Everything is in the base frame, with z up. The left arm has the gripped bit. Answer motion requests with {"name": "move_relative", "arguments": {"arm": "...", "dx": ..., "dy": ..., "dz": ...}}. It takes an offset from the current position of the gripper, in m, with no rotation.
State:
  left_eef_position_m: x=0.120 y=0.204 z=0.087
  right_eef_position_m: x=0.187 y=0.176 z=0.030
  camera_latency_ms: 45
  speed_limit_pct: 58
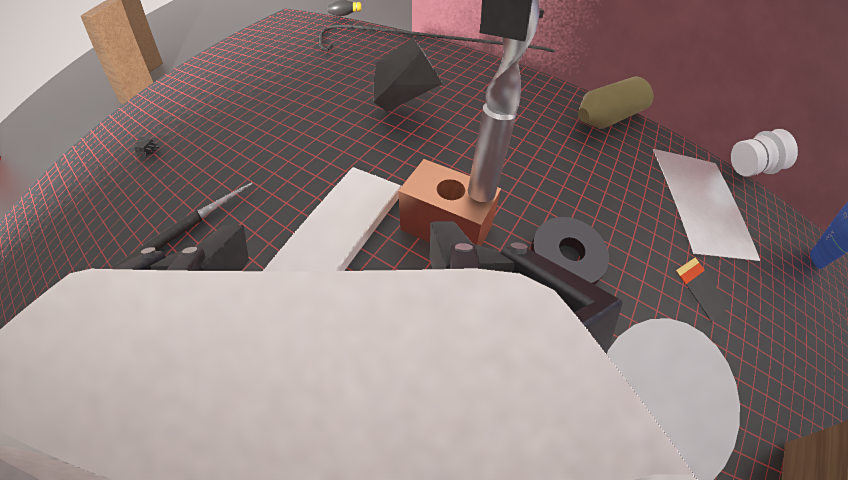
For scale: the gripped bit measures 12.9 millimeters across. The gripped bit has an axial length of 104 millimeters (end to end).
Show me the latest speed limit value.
58%
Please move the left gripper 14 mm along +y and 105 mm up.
{"name": "move_relative", "arguments": {"arm": "left", "dx": 0.000, "dy": 0.014, "dz": 0.105}}
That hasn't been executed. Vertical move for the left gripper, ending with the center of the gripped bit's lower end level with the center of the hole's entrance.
{"name": "move_relative", "arguments": {"arm": "left", "dx": 0.000, "dy": 0.000, "dz": -0.001}}
